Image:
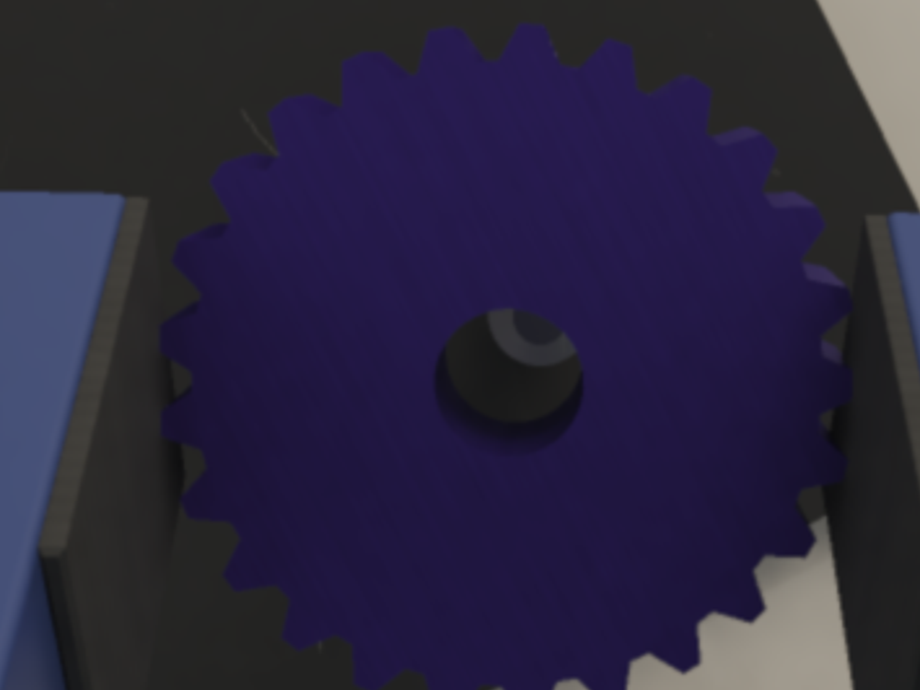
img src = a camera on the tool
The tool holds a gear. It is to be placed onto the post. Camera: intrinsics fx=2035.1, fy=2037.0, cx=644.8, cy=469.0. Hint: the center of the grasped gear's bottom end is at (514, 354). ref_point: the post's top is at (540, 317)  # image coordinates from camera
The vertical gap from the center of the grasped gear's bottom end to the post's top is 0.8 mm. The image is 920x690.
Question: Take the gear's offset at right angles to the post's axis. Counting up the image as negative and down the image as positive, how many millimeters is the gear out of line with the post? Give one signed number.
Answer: +2.5 mm
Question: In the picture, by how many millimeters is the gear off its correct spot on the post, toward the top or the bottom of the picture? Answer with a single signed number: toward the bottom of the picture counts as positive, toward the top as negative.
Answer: +2.5 mm
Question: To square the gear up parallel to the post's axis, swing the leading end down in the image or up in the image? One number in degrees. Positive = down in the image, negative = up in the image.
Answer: +1
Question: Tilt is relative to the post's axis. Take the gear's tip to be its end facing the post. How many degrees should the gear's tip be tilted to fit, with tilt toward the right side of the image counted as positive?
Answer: -2°
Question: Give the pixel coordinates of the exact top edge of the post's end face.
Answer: (540, 289)
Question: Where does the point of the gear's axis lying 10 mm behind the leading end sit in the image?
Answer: (510, 377)
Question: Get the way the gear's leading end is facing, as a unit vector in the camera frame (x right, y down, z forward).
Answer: [-0.03, -0.20, 0.98]
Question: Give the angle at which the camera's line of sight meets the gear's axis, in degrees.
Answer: 9°
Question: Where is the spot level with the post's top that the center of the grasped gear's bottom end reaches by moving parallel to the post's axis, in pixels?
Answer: (514, 353)
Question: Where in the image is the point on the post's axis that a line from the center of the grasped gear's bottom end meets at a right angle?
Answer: (540, 318)
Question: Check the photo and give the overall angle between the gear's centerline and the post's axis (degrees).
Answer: 2°
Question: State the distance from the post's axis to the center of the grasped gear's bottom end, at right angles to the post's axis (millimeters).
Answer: 3.1 mm
